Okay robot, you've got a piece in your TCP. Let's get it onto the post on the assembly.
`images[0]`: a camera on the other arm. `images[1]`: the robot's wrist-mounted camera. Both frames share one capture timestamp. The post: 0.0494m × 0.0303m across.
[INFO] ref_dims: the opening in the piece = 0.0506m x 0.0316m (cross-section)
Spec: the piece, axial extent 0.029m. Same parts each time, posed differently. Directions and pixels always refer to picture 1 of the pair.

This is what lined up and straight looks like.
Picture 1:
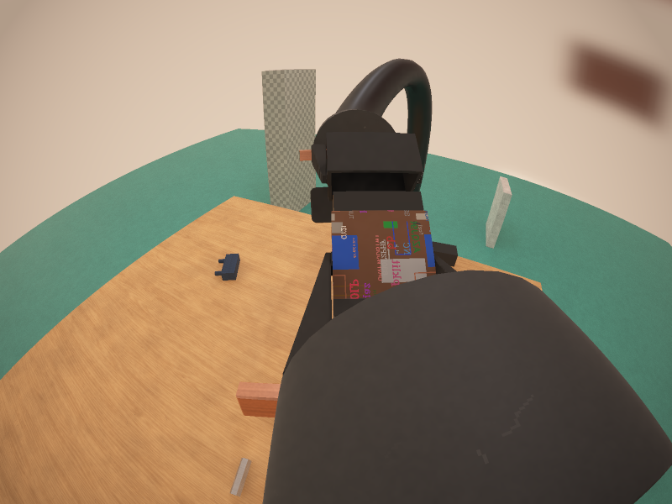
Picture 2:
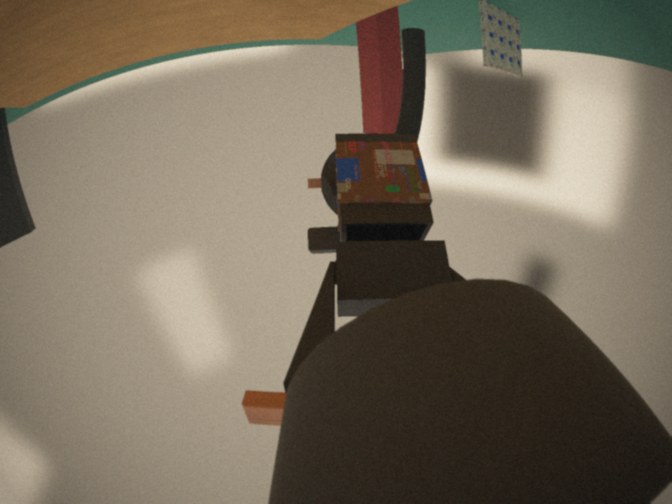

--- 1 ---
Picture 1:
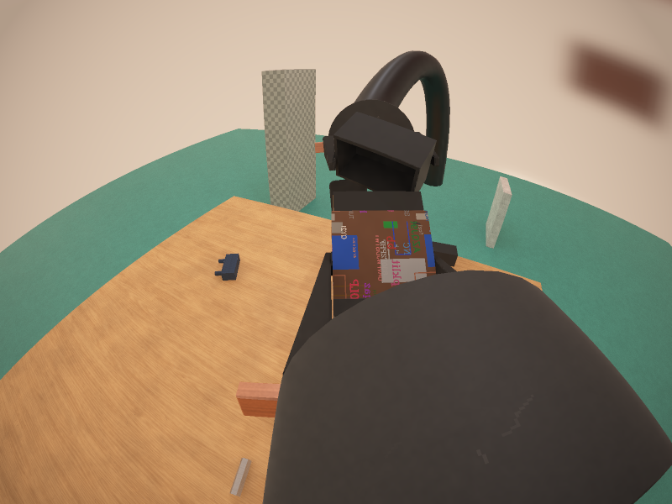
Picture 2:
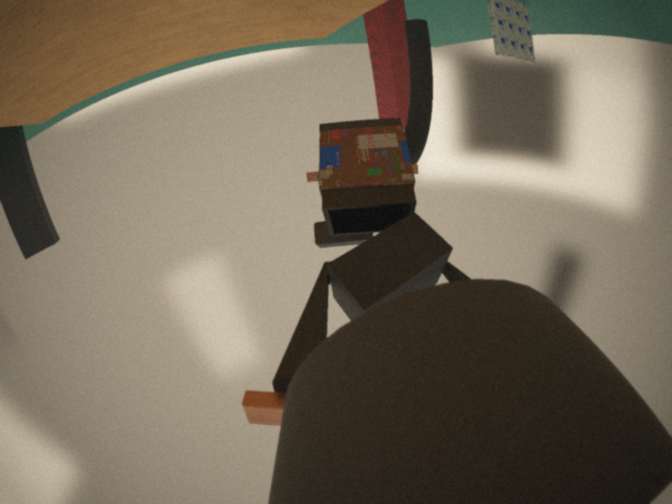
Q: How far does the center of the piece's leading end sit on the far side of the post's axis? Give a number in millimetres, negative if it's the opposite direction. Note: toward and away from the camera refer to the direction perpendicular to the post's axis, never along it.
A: -6
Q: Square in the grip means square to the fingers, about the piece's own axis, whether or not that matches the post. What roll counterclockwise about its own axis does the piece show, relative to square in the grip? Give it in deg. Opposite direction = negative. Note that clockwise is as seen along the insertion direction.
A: 3
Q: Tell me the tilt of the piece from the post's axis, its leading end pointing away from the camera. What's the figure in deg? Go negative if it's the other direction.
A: -15
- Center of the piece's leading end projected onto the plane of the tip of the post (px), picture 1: (376, 199)

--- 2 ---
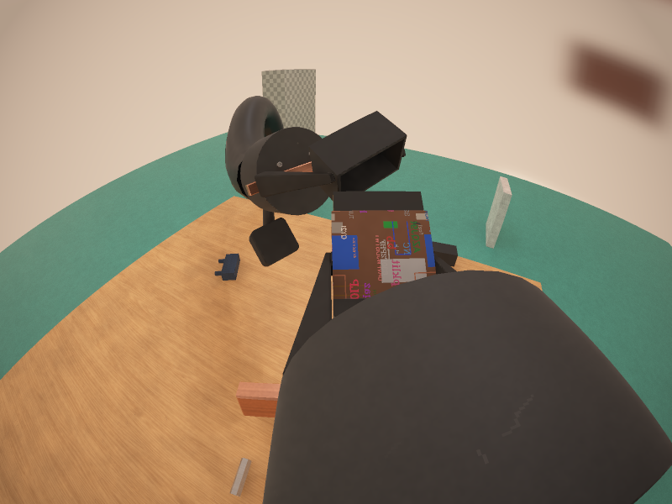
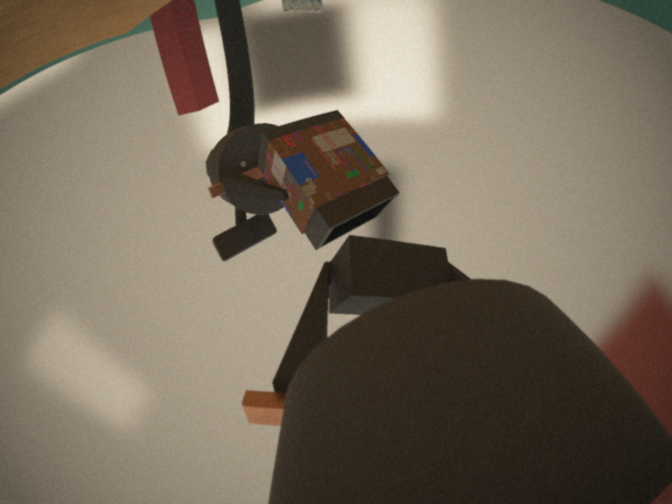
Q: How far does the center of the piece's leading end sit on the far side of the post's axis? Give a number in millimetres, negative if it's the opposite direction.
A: 2
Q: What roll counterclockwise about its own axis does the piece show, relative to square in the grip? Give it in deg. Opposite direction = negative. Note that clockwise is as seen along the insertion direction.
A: -17
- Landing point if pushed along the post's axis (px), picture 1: (376, 205)

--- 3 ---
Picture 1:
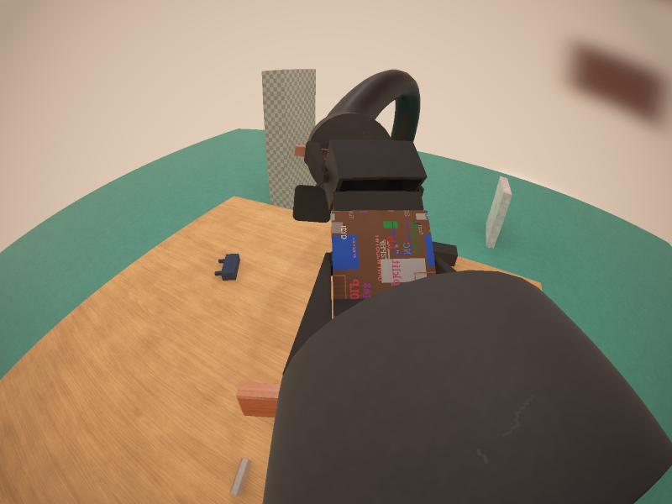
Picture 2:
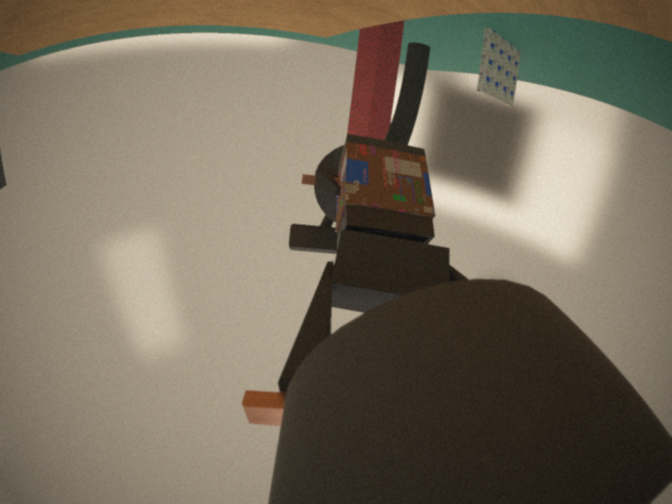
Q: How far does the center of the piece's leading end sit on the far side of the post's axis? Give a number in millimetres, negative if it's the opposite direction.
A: 3
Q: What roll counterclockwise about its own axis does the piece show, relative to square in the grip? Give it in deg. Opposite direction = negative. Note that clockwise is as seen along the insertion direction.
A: 0
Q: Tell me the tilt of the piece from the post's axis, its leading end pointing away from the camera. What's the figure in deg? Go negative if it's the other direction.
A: 0
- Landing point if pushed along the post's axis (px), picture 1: (378, 205)

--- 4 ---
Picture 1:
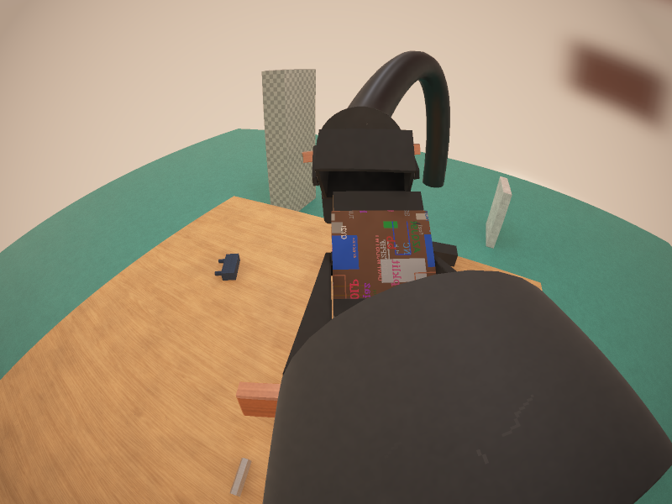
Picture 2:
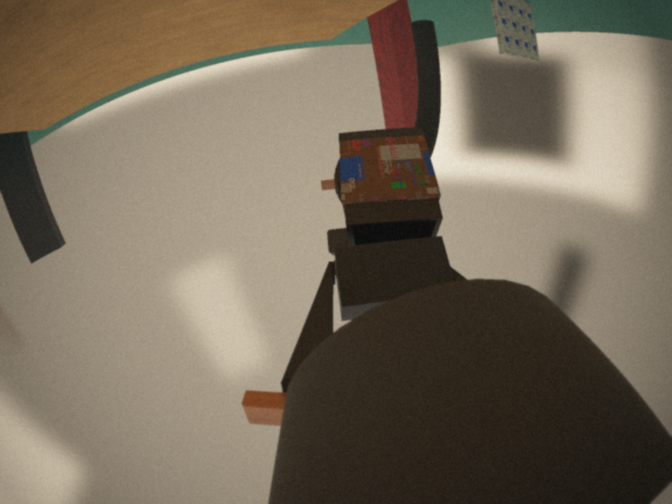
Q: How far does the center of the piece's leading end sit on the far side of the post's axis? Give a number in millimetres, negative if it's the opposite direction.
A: -6
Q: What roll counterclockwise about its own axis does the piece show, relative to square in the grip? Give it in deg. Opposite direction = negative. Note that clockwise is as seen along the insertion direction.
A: 0
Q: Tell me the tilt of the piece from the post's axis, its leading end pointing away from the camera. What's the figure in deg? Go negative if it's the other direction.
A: 1
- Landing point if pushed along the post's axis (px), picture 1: (366, 199)

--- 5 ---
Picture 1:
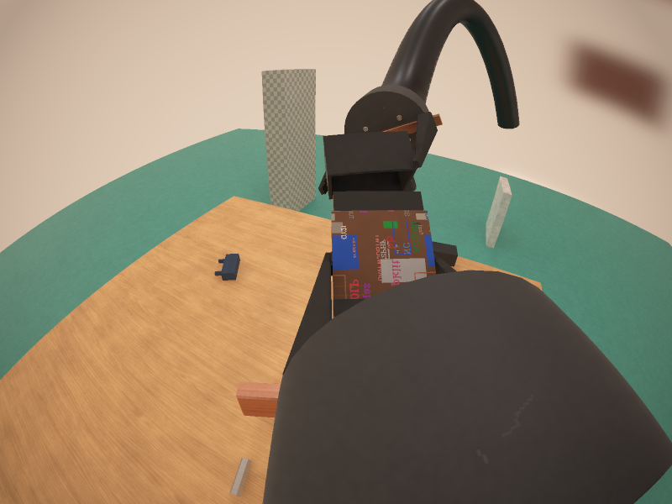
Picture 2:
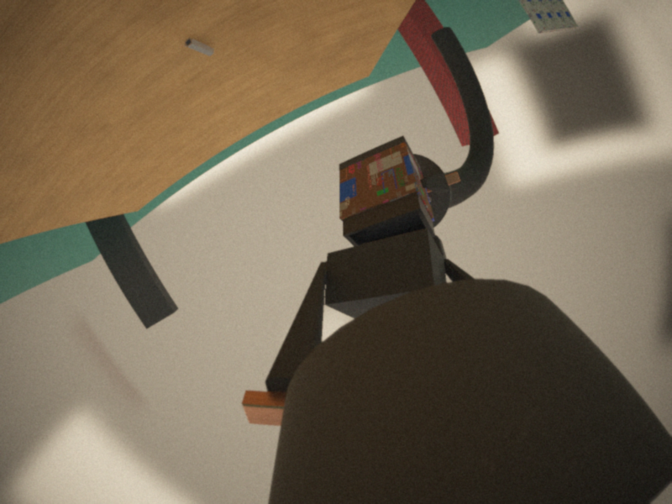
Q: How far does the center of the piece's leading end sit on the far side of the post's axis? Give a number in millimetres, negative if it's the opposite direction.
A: 9
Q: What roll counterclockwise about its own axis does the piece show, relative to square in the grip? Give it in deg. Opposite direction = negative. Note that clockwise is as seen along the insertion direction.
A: 31
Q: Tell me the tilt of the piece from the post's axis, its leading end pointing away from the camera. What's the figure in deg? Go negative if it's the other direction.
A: 5
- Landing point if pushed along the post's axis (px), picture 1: (372, 210)
